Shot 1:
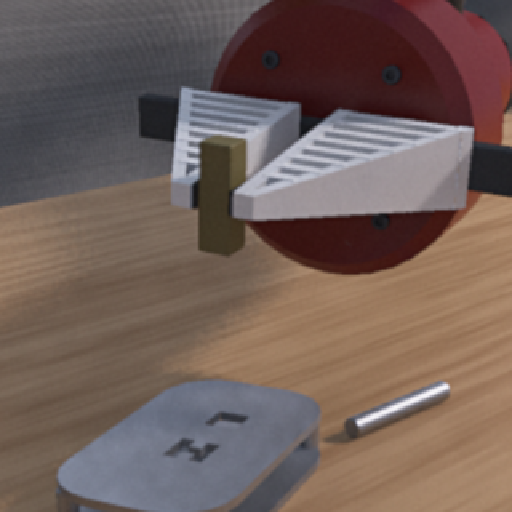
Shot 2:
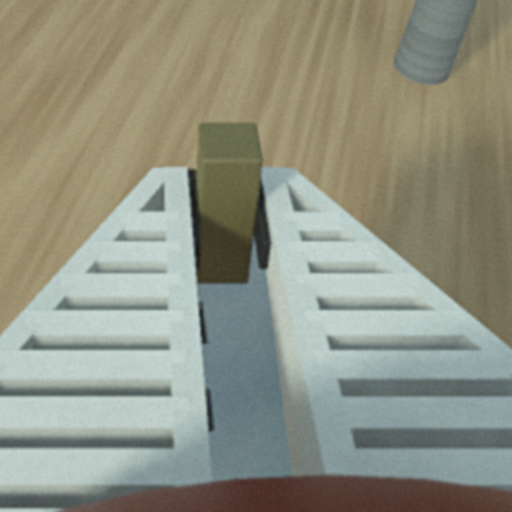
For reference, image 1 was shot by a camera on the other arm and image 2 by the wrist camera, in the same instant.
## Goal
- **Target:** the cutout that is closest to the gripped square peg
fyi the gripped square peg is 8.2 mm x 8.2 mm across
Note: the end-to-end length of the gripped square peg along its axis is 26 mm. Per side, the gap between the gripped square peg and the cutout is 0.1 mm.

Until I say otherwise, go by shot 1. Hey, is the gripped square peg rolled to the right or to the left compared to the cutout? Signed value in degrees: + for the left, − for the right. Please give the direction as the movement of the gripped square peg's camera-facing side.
+2.7
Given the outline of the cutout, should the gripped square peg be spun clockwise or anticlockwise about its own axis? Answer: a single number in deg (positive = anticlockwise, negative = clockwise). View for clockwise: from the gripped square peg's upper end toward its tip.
+2.7
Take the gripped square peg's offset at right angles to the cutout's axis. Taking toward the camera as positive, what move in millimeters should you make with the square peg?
-0.8 mm
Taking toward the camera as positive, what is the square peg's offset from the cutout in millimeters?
0.8 mm
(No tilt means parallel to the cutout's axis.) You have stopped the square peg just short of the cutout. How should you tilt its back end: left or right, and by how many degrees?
Left, 1.9°
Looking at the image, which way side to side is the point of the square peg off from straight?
Left
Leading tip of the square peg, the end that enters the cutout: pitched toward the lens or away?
Away
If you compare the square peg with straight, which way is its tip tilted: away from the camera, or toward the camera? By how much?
Away from the camera, 4.7 degrees
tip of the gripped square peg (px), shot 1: (221, 249)
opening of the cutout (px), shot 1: (227, 420)
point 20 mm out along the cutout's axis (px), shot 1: (225, 343)
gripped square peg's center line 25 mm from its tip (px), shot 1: (223, 142)
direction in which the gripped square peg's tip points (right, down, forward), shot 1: [-0.02, 0.90, 0.44]
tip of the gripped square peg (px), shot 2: (219, 263)
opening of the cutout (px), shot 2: (190, 409)
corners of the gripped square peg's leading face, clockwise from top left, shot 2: (192, 243), (243, 243), (248, 285), (194, 285)
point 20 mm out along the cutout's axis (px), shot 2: (202, 351)
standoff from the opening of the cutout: 43.4 mm
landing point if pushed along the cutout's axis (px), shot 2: (190, 405)
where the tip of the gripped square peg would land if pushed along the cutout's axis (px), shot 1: (225, 421)
